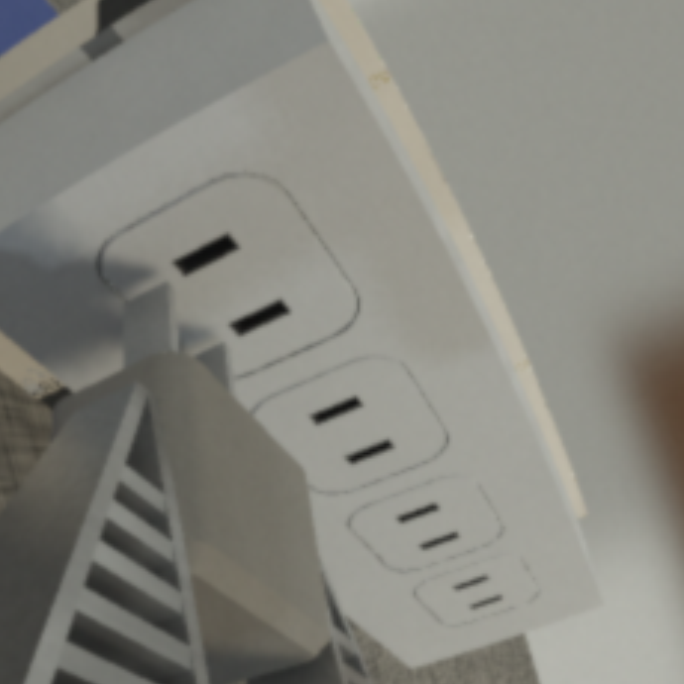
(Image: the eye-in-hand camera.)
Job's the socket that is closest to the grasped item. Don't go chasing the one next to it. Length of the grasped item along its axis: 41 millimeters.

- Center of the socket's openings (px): [234, 287]
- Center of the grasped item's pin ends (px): [178, 324]
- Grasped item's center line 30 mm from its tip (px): [193, 538]
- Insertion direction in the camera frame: [-0.03, -0.80, 0.60]
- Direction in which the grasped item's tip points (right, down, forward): [-0.03, -0.80, 0.60]
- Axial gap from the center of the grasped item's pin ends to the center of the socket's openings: 1.5 mm
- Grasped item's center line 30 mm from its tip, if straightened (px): [193, 538]
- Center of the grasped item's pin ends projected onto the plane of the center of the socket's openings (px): [177, 315]
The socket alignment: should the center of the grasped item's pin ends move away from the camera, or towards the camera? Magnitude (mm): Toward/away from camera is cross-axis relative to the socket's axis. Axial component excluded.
Towards, 3.7 mm
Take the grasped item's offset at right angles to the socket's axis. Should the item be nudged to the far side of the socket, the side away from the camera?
No
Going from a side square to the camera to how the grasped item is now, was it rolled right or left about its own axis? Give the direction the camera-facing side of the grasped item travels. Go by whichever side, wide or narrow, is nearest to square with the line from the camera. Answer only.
Left
